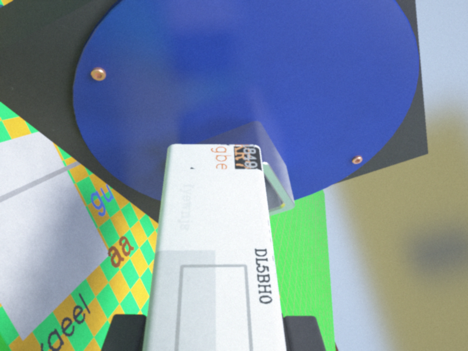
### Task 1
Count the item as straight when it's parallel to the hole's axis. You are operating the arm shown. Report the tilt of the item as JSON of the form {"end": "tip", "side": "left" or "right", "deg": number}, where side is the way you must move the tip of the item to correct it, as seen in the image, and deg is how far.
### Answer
{"end": "tip", "side": "left", "deg": 3}
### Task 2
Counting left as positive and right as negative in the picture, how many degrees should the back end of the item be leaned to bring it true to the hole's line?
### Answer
-3°
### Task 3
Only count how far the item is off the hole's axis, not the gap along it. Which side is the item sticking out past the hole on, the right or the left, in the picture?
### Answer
left
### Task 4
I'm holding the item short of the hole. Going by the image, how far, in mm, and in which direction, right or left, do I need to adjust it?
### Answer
9.6 mm, right
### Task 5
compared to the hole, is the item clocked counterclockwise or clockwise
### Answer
clockwise
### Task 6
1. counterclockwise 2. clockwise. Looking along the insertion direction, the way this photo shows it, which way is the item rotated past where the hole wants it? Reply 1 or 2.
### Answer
2
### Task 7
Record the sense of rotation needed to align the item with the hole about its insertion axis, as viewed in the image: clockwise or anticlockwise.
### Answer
anticlockwise
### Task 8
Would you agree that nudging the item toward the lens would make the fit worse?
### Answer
Yes
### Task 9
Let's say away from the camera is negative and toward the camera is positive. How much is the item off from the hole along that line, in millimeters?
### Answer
+36.2 mm
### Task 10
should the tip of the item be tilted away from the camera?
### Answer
no
